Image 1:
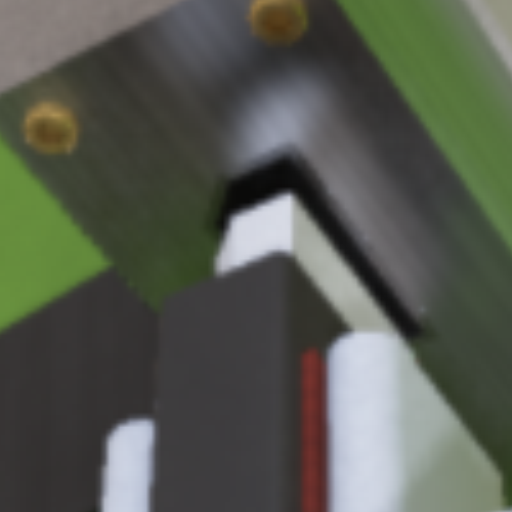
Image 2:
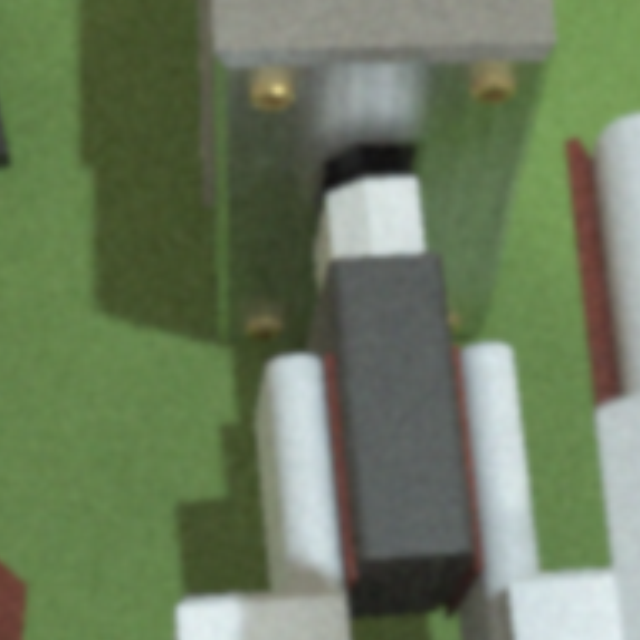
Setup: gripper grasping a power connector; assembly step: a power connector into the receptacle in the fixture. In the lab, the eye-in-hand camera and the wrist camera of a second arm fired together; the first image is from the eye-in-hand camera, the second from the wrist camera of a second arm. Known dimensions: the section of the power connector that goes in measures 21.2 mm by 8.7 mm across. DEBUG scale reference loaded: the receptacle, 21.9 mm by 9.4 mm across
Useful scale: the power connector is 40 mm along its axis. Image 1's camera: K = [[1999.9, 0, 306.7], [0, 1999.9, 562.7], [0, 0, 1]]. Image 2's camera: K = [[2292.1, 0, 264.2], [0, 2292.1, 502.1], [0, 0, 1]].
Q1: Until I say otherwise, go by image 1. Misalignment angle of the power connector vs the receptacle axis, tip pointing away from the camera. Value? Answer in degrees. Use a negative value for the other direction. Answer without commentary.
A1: -2
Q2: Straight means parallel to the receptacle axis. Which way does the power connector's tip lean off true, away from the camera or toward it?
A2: Toward
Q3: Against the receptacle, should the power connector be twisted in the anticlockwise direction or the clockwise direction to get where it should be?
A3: anticlockwise
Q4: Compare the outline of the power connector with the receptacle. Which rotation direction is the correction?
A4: Counterclockwise
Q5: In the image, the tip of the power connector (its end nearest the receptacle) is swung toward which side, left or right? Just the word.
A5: left
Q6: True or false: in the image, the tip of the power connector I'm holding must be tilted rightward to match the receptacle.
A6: True
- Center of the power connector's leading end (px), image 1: (309, 295)
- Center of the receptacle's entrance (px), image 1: (312, 267)
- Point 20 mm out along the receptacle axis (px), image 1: (289, 441)
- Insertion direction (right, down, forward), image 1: [0.09, -0.76, 0.64]
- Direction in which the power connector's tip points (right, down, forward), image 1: [0.00, -0.79, 0.61]
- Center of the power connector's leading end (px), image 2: (361, 219)
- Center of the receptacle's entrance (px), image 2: (365, 194)
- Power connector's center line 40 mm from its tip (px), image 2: (400, 587)
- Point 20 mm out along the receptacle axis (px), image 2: (375, 368)
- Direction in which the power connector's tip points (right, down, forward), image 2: [-0.09, -0.96, 0.26]
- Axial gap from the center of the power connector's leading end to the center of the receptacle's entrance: 2.5 mm
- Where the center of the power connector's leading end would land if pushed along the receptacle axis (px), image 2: (360, 198)
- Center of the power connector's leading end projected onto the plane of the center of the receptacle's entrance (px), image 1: (312, 275)
